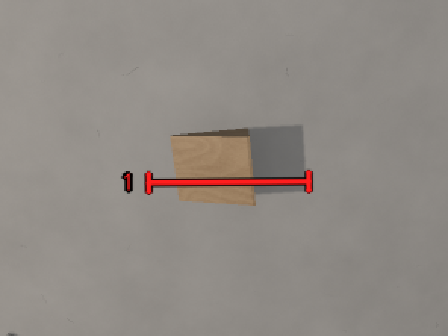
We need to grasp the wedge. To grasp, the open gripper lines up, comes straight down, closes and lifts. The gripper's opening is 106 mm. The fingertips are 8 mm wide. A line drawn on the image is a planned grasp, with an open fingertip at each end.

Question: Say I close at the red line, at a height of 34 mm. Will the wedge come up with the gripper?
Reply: No.
